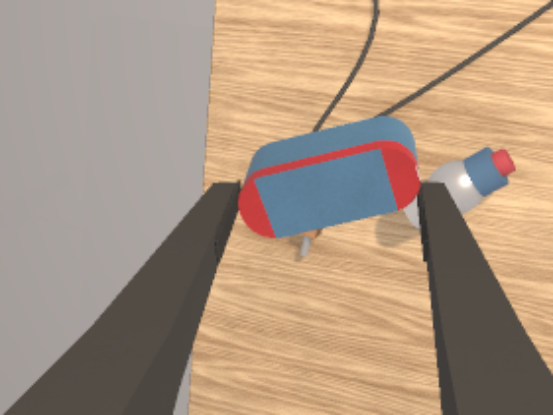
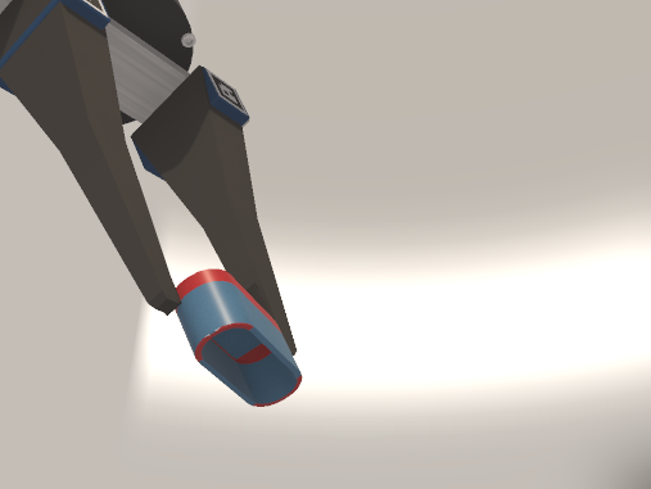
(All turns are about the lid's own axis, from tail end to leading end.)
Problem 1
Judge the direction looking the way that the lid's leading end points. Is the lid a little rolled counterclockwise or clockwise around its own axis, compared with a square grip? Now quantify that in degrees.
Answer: Counterclockwise, 15°

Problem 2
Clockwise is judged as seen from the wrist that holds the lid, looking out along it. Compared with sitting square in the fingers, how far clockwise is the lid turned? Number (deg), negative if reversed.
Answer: -15

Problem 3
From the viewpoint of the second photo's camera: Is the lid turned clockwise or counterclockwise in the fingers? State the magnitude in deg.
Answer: Clockwise, 15°

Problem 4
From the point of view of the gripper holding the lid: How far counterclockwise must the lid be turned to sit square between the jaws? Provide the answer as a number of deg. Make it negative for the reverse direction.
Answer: -15
